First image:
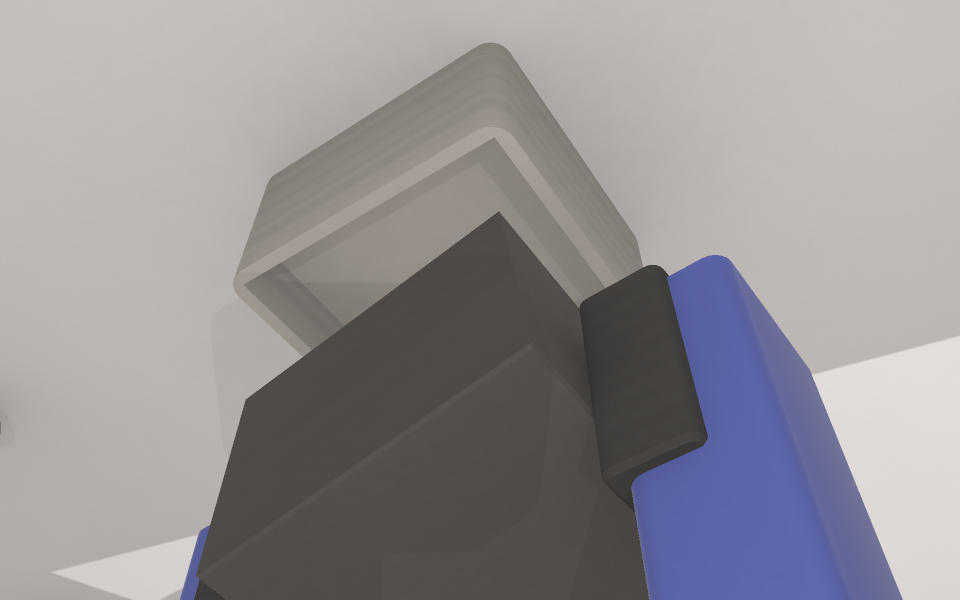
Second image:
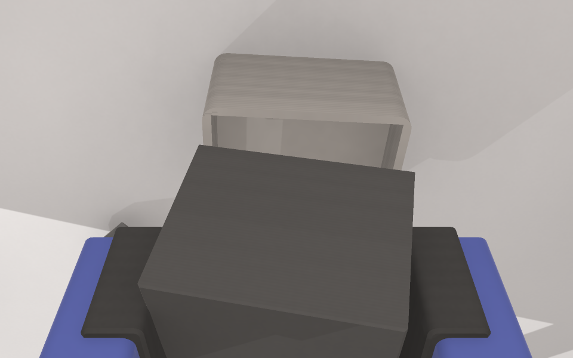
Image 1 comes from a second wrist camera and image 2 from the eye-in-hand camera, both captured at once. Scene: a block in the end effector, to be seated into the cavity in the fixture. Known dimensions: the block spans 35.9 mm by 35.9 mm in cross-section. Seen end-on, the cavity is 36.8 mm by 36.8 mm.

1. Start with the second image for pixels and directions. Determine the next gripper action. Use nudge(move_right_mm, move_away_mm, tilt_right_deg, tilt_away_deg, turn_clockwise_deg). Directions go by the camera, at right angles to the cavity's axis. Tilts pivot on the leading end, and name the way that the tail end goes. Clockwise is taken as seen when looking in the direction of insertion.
nudge(-0.3, 3.9, 11, -7, 3)
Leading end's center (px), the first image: [468, 412]
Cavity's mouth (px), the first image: [452, 317]
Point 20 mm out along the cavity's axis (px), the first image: [446, 435]
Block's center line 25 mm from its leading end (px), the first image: [485, 565]
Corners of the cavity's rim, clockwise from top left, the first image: [243, 284], [494, 137], [649, 347], [420, 452]
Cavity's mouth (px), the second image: [300, 192]
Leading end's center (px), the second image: [303, 224]
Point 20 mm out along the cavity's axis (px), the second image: [302, 264]
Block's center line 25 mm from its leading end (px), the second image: [276, 347]
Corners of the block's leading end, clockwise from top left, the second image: [199, 143], [415, 170], [387, 290], [220, 264]
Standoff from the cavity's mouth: 13.6 mm
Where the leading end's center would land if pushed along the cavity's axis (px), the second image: [301, 178]
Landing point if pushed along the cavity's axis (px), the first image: [469, 336]
